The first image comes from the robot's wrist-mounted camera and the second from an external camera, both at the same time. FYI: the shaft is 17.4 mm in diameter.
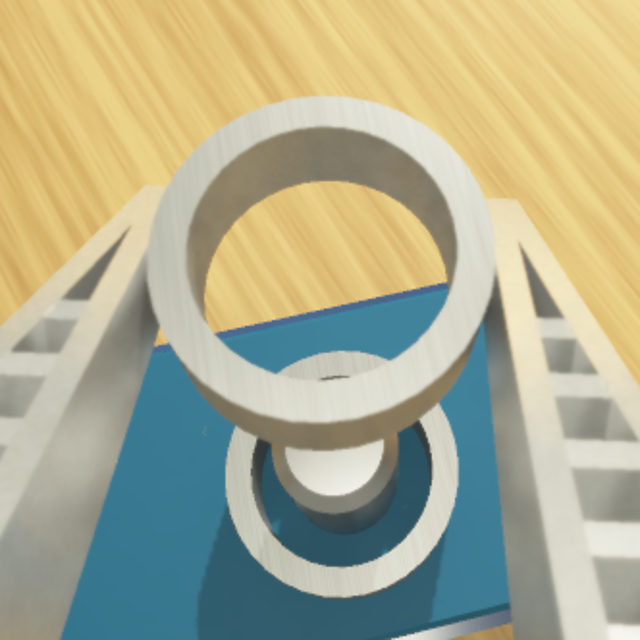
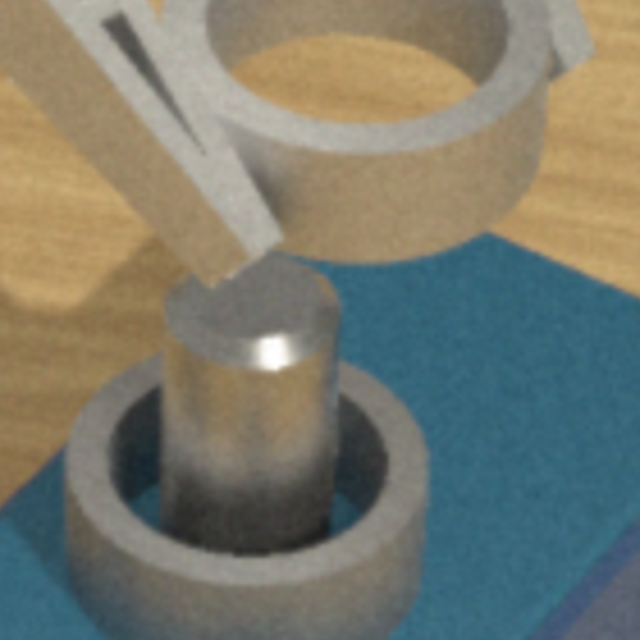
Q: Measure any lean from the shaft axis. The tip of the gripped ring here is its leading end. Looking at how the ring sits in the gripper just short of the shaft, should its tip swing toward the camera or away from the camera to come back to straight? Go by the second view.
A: Its tip should swing 3° toward the camera.

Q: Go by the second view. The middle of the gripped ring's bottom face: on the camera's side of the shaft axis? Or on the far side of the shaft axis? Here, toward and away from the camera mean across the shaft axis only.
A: Camera's side

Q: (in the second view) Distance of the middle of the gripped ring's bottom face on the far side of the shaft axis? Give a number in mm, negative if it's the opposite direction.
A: -9
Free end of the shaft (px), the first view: [334, 442]
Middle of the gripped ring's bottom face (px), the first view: [326, 290]
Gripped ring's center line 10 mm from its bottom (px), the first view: [323, 257]
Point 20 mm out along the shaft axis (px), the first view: [324, 413]
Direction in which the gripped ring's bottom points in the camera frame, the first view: [-0.02, 0.51, 0.86]
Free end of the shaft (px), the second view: [253, 294]
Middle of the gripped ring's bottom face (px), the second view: [350, 133]
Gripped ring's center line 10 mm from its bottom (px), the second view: [355, 53]
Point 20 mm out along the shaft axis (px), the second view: [258, 135]
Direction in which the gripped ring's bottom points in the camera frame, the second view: [-0.01, 0.78, 0.63]
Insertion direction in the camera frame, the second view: [-0.01, 0.81, 0.59]
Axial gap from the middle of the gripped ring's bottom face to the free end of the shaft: 28 mm
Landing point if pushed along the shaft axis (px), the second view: [339, 358]
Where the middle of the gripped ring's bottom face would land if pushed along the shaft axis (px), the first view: [338, 351]
